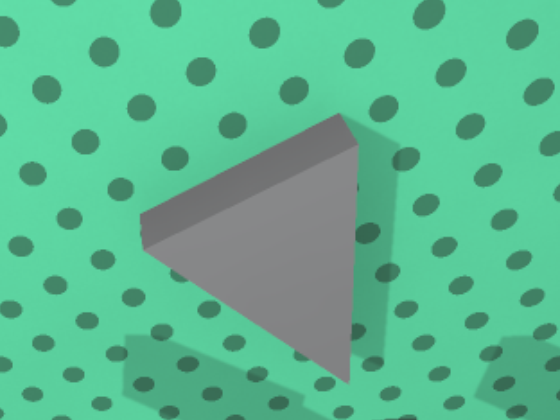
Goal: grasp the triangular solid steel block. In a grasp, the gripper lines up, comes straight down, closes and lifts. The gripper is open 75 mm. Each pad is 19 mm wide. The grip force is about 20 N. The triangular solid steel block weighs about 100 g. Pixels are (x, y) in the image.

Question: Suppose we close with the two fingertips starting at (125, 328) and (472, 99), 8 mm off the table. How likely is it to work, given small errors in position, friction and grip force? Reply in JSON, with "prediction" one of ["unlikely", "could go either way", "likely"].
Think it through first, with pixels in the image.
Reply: Way in: clear.
The fingers overlap it by 4 mm from their tips.
Width at the pads: 38 mm
Once gripped, the pads press on it about 5° from head-on.
Weight: about 100 g
Center of mass: (278, 251), 8 mm horizontally from the middle of where it's gripped
The pads can hold that.
Answer: {"prediction": "likely"}
